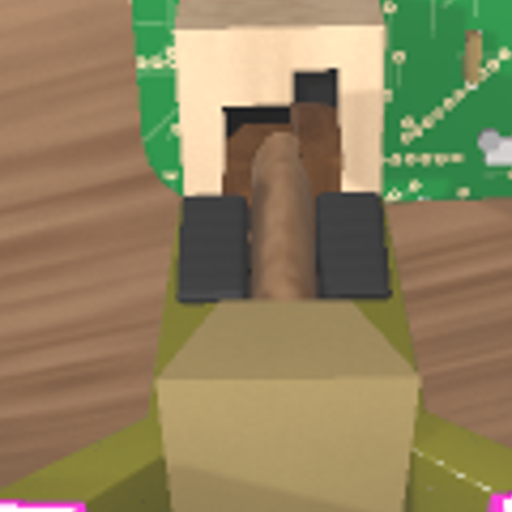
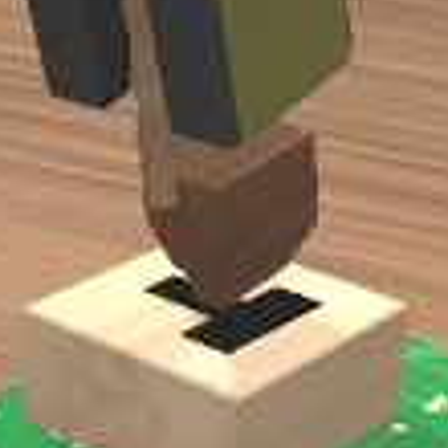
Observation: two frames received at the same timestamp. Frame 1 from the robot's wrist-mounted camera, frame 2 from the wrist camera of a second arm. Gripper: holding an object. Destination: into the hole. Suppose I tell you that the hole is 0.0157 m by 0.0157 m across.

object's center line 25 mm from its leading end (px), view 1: [283, 261]
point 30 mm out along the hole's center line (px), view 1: [286, 247]
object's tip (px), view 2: [218, 274]
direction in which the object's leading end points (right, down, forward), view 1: [-0.02, -0.60, 0.80]
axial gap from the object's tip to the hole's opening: 3.1 mm
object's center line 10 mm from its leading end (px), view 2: [211, 186]
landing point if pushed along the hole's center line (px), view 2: [217, 303]
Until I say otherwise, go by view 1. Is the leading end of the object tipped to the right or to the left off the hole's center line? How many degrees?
1° right
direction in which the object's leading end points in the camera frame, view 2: [0.08, 0.84, 0.54]
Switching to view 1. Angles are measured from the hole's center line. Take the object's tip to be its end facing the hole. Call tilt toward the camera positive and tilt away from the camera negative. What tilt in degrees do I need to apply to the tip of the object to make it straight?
-9°
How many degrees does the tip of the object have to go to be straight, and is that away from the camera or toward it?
9°, away from the camera
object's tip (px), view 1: [280, 131]
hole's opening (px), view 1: [281, 123]
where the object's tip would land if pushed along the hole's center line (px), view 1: [280, 120]
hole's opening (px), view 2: [216, 304]
